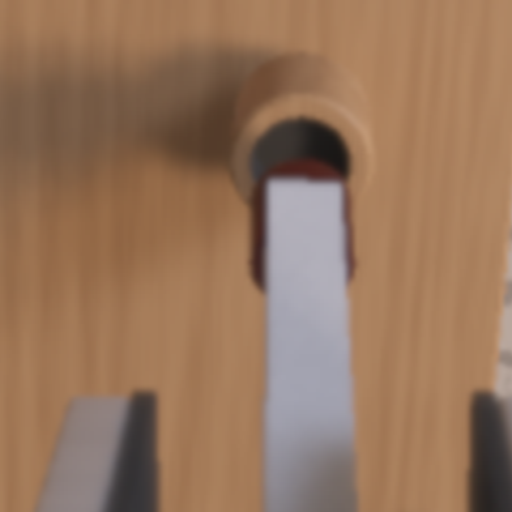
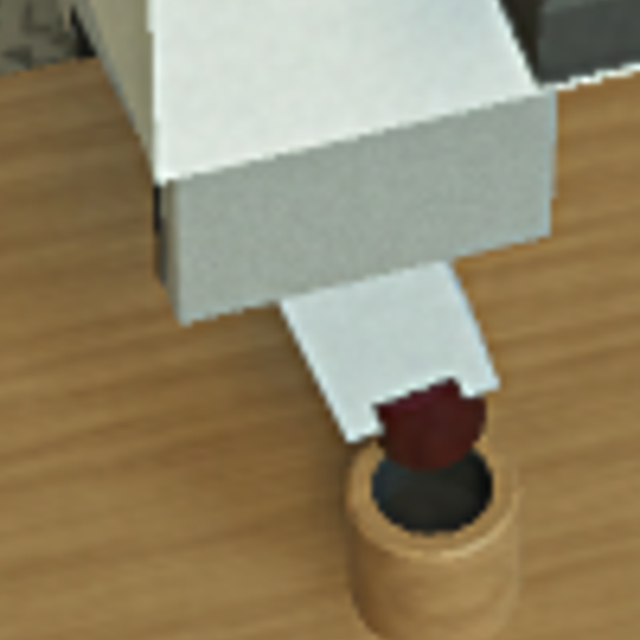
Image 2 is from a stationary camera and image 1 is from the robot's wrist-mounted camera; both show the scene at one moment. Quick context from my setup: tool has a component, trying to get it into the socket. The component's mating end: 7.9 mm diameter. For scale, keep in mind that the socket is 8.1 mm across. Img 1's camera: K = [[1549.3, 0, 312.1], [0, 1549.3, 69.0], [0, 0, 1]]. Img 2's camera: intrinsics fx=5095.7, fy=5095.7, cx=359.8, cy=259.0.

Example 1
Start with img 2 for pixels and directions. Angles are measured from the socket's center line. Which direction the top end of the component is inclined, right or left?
It is inclined to the left.

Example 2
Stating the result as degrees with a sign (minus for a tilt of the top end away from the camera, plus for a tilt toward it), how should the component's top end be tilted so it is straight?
-5°

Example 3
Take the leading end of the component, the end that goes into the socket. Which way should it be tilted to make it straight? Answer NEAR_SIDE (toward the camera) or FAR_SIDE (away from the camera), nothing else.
NEAR_SIDE

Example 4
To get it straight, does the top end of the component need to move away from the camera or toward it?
Away
